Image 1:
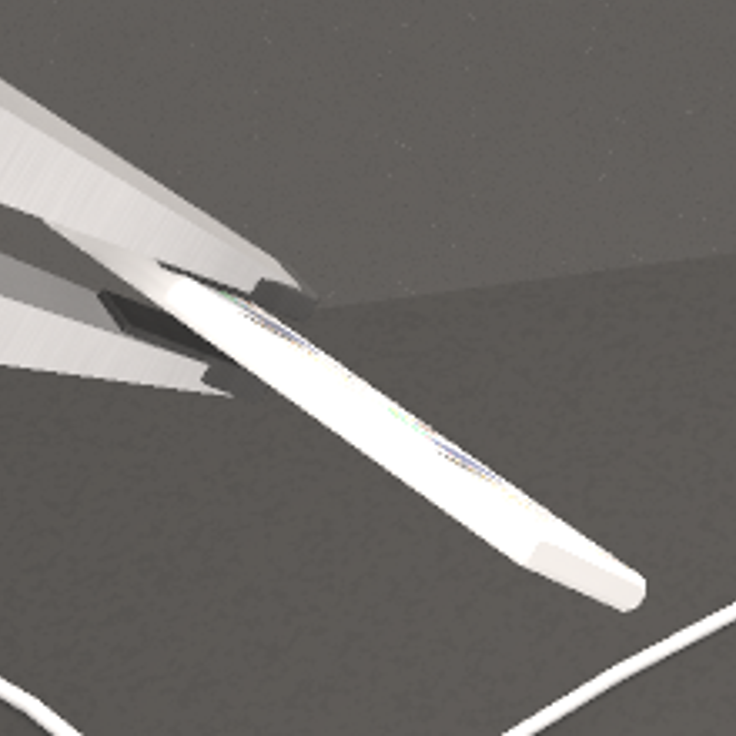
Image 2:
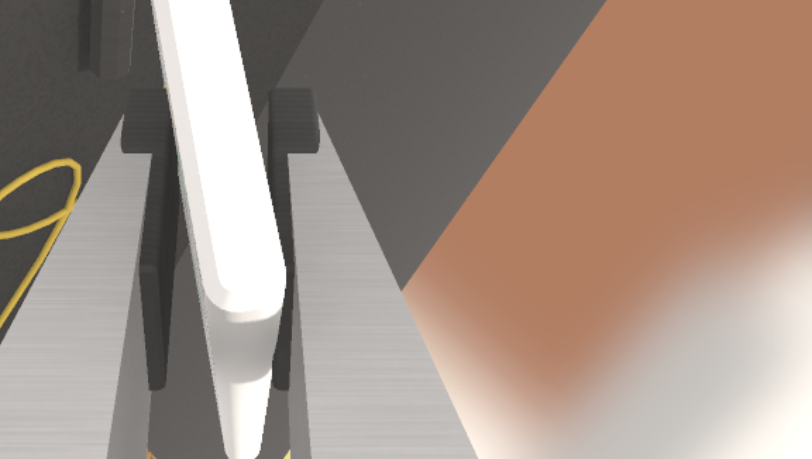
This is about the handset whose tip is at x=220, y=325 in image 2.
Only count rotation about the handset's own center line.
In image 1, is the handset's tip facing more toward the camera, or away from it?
Toward
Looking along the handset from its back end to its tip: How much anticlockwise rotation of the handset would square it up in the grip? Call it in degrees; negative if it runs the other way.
-10
